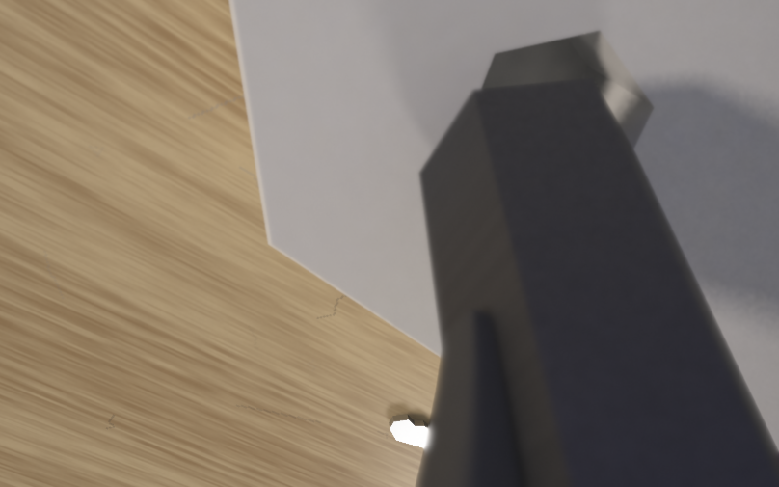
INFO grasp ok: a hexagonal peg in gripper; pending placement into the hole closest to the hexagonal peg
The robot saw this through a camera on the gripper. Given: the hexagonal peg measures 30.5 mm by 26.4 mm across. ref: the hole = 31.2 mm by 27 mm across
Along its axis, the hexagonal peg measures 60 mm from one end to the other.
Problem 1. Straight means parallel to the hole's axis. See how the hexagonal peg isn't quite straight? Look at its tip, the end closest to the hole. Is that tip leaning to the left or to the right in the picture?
Right

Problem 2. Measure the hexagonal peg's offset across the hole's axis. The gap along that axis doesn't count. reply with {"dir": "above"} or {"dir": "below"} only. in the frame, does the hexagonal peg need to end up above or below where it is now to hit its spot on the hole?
{"dir": "above"}

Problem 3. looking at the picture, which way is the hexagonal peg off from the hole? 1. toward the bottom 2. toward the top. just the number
1

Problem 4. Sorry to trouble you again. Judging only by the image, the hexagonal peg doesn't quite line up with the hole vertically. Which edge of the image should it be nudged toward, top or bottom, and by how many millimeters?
Top, 1.7 mm

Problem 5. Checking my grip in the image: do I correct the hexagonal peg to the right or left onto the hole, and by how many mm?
Right, 6.8 mm

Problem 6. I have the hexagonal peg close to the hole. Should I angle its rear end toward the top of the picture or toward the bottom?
Top

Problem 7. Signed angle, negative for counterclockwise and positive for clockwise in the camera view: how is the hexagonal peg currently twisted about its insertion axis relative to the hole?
4.7°
